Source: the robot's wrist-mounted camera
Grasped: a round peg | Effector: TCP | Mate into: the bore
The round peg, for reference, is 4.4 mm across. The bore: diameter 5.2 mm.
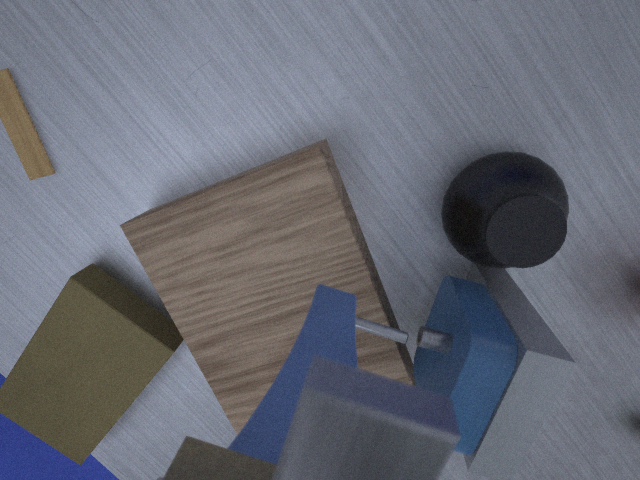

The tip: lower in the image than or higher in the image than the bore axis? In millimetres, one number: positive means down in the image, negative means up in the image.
+2.1

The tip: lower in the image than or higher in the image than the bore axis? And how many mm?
2.1 mm lower

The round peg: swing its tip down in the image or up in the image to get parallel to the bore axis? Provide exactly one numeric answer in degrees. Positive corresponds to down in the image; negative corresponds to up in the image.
-3
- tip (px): (406,338)
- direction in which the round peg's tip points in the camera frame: [0.95, 0.30, -0.02]
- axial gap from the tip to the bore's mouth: 4.6 mm
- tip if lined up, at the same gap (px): (408,332)
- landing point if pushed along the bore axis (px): (418,341)
